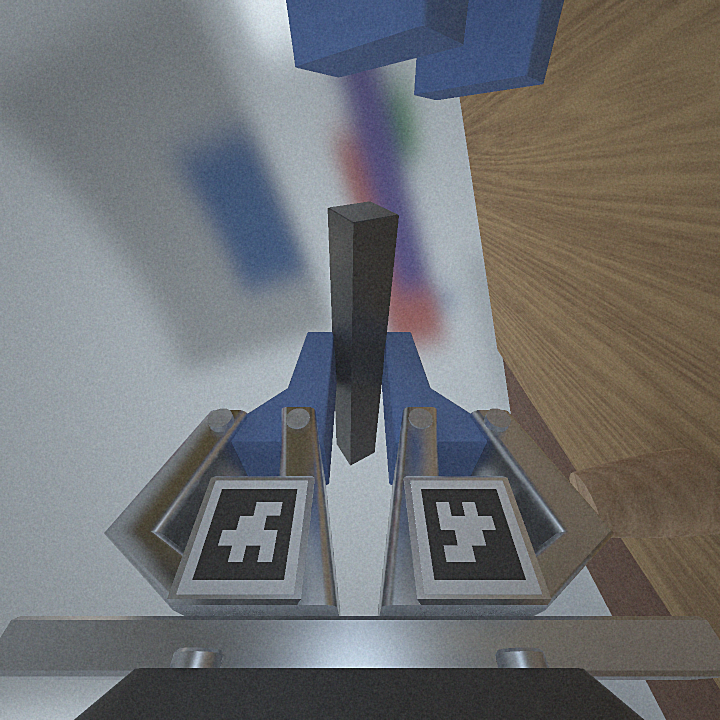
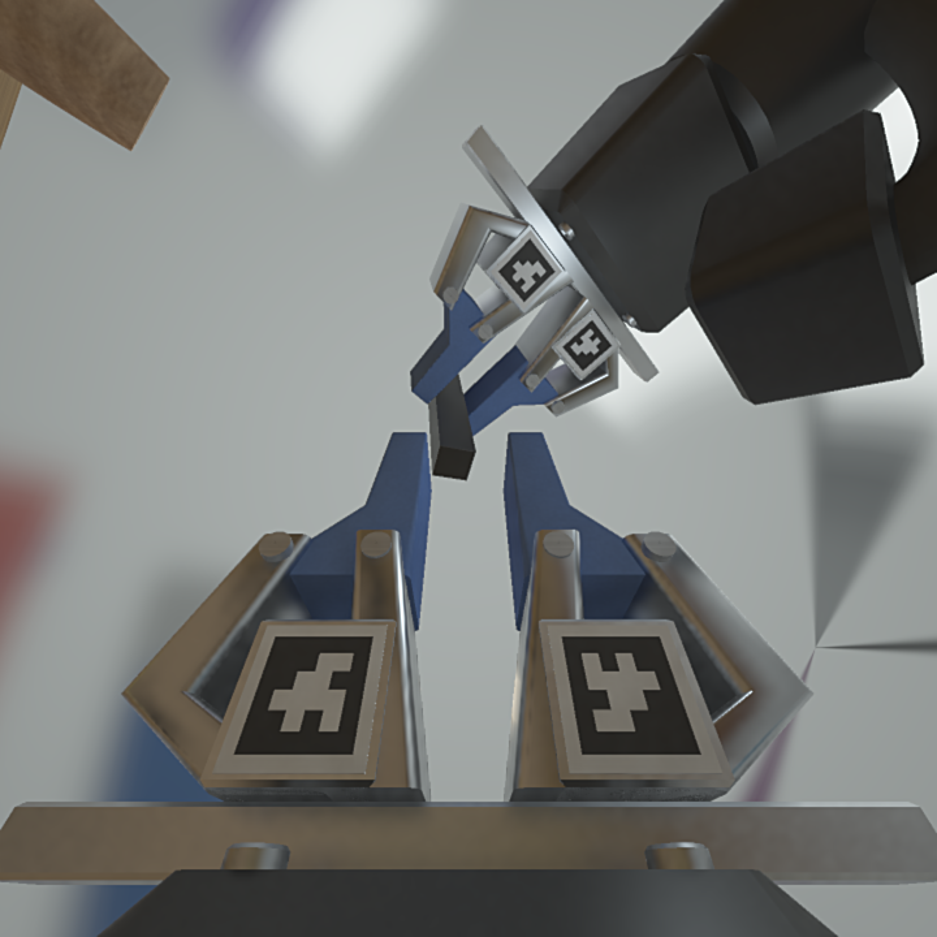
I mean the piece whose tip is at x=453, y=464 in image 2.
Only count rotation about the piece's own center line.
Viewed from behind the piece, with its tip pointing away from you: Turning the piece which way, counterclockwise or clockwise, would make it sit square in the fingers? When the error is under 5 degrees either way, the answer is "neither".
Counterclockwise
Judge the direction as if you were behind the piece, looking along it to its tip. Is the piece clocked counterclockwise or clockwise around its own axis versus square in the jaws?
Clockwise
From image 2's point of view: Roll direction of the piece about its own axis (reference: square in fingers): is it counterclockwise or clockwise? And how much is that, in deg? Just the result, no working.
Counterclockwise, 31 degrees
